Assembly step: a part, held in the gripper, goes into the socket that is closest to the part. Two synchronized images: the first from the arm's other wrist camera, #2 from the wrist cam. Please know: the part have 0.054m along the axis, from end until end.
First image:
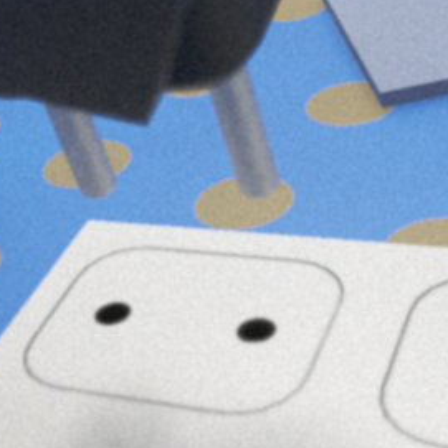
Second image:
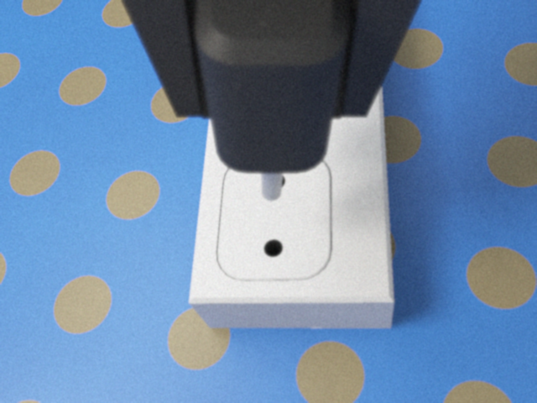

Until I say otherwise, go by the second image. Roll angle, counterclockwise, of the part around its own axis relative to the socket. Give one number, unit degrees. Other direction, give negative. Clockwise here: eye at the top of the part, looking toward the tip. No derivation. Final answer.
+2.2
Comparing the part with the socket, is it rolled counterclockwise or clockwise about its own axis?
Counterclockwise
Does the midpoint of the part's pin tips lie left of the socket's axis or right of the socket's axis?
Right
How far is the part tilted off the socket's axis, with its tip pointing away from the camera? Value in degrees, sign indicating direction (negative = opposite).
+5.0
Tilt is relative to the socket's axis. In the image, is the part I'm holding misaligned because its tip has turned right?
No
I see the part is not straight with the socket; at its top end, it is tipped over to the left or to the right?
It is tipped to the right.
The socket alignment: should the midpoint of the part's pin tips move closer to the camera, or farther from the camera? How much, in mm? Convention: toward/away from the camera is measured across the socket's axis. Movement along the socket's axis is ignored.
Closer, 3.5 mm
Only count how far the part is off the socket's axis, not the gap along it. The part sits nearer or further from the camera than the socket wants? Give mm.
Further, 3.5 mm.
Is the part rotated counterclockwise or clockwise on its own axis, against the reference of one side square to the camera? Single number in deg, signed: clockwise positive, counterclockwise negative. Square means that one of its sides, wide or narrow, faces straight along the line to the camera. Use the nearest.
0.0
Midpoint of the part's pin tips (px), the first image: [177, 188]
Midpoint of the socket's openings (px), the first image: [182, 321]
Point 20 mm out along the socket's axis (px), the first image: [151, 183]
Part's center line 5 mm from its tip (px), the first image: [165, 153]
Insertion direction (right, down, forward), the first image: [0.20, 0.82, 0.53]
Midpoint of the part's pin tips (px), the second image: [271, 155]
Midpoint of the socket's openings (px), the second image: [274, 213]
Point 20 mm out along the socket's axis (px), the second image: [262, 173]
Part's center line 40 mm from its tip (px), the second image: [271, 33]
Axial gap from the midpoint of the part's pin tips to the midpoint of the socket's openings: 20.9 mm
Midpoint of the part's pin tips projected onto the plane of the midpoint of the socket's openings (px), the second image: [283, 198]
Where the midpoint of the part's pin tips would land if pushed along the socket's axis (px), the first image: [208, 336]
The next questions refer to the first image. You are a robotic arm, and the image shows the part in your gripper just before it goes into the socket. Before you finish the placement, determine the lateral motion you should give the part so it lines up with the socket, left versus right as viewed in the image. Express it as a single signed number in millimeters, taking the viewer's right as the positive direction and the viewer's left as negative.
-2.7 mm
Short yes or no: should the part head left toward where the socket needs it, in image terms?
Yes
